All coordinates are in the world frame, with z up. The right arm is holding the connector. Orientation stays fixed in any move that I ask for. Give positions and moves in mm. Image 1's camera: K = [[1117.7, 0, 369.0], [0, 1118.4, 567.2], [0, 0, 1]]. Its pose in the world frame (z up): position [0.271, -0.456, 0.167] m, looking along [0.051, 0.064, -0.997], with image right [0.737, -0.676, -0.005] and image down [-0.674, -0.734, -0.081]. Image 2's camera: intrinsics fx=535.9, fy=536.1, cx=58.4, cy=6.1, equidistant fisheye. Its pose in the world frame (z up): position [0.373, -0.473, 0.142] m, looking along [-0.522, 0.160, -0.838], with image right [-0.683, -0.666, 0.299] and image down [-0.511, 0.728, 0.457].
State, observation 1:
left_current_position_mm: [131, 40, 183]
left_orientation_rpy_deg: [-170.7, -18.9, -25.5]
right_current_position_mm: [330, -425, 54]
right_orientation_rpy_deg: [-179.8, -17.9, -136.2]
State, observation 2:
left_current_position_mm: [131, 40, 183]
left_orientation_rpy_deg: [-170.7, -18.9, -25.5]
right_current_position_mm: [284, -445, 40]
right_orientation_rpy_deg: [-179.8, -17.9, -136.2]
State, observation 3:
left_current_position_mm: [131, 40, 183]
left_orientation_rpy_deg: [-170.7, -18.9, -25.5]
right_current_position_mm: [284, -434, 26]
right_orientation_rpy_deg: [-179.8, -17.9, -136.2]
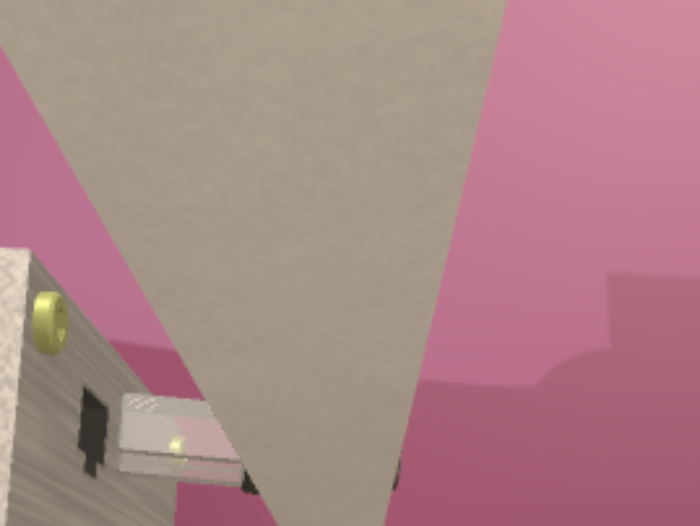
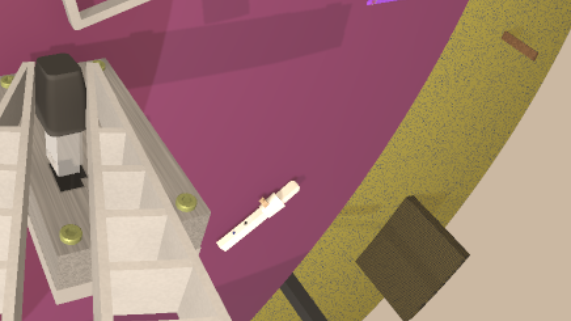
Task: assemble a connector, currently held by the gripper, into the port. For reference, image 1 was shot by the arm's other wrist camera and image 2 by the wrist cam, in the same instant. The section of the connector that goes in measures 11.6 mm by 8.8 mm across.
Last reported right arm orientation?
[-179.8, -17.9, -136.2]
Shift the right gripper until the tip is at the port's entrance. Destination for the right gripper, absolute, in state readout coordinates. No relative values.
[282, -432, 28]
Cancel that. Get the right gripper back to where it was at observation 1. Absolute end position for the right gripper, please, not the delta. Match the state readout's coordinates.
[330, -425, 54]
